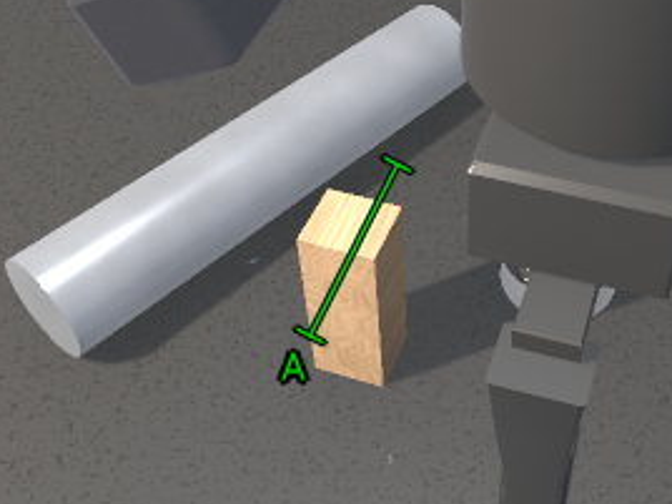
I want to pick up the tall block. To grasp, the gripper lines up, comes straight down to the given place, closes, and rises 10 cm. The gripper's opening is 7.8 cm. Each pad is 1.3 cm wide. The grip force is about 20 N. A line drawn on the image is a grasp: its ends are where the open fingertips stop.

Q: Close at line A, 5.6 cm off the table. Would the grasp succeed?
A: Yes
